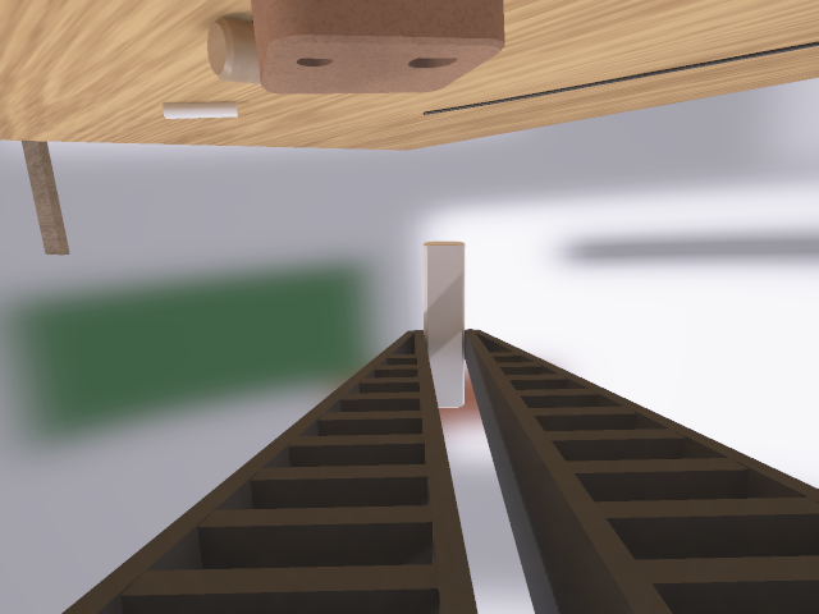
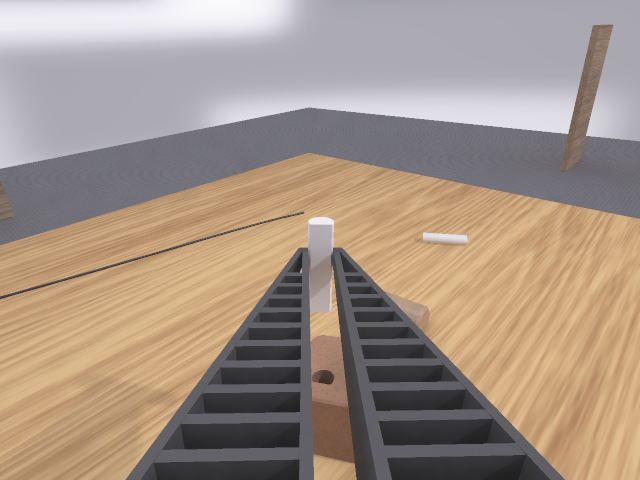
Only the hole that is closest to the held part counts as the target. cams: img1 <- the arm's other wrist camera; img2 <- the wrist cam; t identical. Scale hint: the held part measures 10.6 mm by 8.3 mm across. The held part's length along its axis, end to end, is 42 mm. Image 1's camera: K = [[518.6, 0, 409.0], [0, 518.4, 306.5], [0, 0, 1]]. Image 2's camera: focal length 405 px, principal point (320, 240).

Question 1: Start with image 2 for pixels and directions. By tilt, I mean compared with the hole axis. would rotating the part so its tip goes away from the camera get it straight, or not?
yes

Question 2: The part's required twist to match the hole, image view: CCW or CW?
CW

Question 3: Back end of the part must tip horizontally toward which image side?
Left
